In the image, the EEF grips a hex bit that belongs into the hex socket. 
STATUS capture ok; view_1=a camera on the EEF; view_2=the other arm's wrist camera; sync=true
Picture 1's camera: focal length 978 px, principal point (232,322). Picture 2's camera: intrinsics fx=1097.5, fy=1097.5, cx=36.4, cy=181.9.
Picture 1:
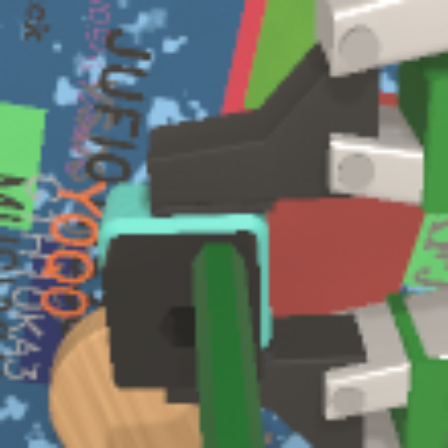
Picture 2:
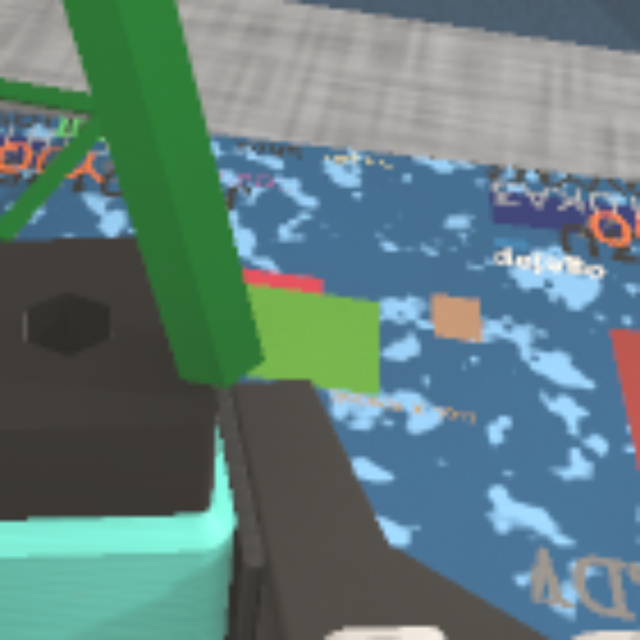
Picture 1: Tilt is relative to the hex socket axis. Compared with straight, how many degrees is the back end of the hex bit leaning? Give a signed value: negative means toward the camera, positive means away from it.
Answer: +14°
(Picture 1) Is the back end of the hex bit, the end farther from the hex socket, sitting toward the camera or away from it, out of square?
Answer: Away from it
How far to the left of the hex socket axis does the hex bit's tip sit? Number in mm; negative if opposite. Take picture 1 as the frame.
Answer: -3.9
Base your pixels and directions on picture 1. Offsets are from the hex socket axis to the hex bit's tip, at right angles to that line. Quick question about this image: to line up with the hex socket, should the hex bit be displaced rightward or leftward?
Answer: It should be displaced leftward.
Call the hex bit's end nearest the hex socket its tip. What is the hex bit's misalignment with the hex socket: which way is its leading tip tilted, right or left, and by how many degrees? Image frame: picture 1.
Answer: Left, 3 degrees
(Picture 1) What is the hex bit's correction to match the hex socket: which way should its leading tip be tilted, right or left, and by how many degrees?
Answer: Right, 3 degrees
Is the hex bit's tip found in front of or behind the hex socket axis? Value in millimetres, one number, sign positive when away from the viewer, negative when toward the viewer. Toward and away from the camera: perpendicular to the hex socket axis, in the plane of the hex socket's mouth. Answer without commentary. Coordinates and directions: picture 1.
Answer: -9.9
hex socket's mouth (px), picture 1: (184,327)
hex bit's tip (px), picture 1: (218,259)
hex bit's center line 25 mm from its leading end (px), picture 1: (230,419)
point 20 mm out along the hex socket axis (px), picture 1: (178,421)
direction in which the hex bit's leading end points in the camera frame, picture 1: [-0.06, -0.69, 0.72]
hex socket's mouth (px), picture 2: (67,322)
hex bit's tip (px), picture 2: (220,356)
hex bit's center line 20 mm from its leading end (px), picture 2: (148,101)
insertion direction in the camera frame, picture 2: [0.04, 0.83, 0.56]
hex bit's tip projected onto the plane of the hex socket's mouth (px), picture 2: (219,365)
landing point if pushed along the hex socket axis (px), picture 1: (218,256)
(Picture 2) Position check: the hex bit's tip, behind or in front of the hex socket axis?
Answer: in front
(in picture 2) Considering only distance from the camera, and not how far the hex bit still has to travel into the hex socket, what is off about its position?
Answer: It is too close to the camera
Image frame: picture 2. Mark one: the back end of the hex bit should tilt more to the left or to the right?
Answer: right
